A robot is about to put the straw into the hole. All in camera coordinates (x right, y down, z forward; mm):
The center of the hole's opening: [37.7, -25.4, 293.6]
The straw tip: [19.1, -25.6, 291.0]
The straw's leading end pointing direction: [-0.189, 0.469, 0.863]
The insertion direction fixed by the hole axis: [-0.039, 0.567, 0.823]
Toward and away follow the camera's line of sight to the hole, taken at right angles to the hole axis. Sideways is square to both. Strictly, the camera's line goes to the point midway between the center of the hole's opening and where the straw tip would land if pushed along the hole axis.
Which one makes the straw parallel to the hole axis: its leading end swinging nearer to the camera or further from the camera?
nearer
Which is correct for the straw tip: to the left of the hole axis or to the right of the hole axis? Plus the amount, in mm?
left, 18.1 mm
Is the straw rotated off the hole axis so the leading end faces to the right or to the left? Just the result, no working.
left
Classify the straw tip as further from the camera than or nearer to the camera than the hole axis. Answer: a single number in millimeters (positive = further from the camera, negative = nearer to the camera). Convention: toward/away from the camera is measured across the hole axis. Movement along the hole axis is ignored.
-5.0
